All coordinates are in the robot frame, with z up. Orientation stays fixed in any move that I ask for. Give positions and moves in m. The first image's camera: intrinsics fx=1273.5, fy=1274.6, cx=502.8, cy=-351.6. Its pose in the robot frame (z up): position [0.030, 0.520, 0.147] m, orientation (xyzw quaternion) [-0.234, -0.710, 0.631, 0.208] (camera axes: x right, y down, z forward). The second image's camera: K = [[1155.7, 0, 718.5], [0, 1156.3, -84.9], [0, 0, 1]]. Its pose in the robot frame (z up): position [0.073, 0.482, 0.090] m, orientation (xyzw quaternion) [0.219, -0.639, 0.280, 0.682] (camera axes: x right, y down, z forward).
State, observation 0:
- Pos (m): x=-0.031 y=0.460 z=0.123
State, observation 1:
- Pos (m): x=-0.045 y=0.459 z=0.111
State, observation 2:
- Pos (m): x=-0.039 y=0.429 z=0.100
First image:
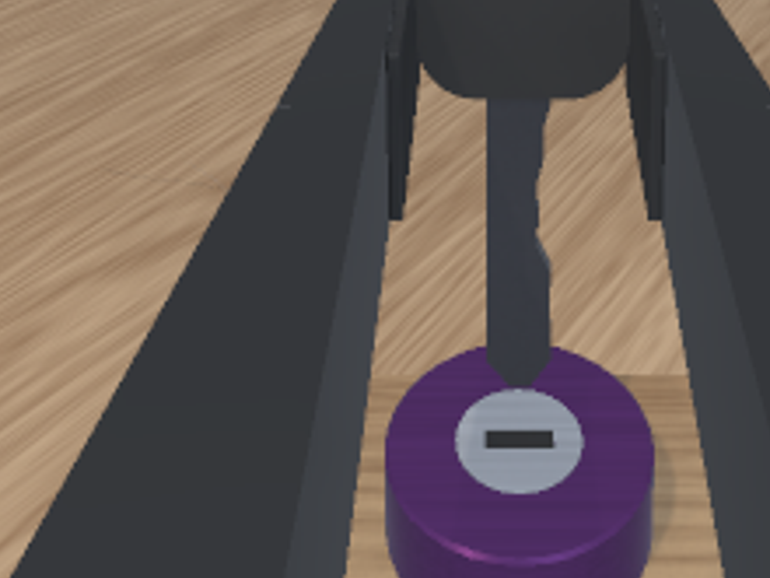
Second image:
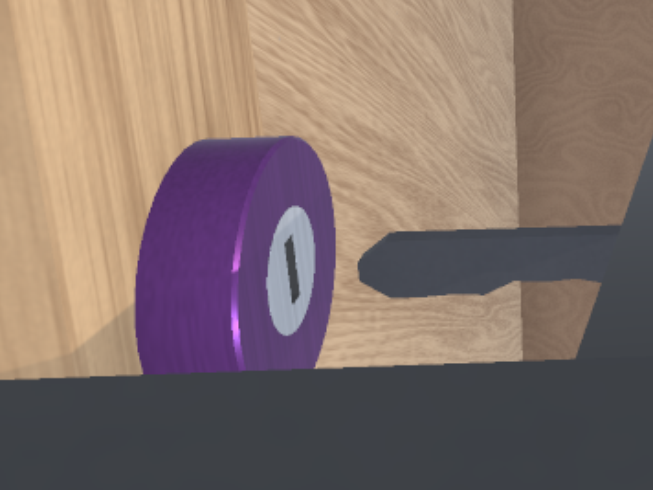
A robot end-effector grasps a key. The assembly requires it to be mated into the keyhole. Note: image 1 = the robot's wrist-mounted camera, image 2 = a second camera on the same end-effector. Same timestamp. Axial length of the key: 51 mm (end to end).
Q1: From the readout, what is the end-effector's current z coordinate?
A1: 0.100 m

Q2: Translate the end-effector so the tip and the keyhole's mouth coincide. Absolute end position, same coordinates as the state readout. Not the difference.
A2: x=-0.039 y=0.428 z=0.093

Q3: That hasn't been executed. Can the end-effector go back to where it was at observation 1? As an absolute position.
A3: x=-0.045 y=0.459 z=0.111

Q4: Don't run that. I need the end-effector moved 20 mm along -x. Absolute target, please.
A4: x=-0.059 y=0.429 z=0.100
